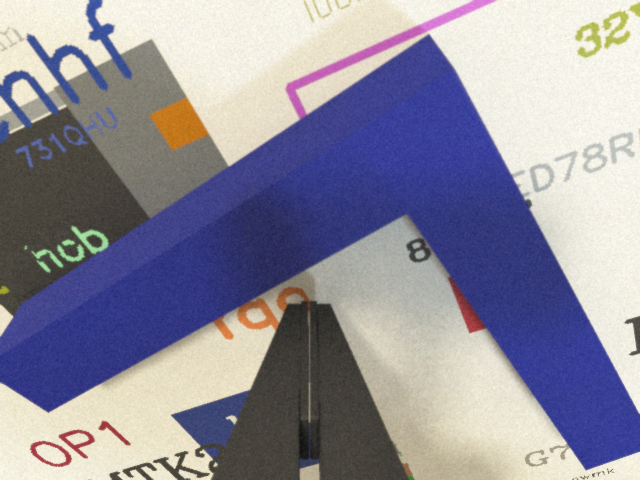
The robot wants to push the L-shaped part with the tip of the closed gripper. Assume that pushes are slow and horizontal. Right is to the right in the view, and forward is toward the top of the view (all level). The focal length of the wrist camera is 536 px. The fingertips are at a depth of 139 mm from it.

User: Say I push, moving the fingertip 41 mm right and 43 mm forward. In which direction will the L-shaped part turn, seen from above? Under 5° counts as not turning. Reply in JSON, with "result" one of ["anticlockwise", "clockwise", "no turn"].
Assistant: {"result": "no turn"}

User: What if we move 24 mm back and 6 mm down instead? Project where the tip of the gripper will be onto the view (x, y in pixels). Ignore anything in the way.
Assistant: [310, 366]
